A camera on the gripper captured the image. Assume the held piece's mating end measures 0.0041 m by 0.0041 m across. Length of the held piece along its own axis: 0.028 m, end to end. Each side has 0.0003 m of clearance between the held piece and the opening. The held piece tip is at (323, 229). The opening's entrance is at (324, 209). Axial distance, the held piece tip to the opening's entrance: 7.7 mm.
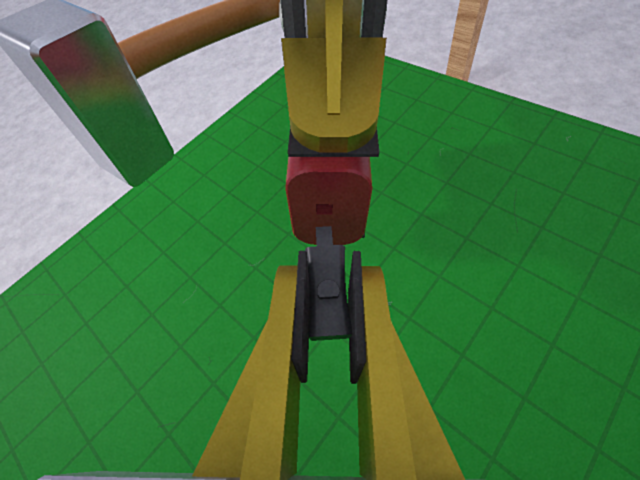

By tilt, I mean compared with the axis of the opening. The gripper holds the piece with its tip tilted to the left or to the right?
The tip is tilted to the left.
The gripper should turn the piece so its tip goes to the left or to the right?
So the tip goes to the right.
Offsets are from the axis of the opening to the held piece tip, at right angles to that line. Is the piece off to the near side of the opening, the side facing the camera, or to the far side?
near
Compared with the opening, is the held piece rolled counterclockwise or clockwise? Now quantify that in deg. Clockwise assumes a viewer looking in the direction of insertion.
0°
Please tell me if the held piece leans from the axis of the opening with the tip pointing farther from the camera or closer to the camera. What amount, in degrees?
closer, 11°
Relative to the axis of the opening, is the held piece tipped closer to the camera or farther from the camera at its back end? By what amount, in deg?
farther, 11°
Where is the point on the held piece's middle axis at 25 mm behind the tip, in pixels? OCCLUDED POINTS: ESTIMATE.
(330, 325)
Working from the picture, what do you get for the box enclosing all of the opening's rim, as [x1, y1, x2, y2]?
[315, 204, 332, 214]
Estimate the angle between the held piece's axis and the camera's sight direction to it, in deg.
67°
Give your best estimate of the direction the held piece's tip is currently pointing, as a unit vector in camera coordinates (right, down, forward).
[-0.06, -0.93, 0.37]
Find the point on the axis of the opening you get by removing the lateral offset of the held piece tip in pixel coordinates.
(323, 232)
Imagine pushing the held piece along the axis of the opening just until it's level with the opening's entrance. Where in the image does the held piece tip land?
(324, 206)
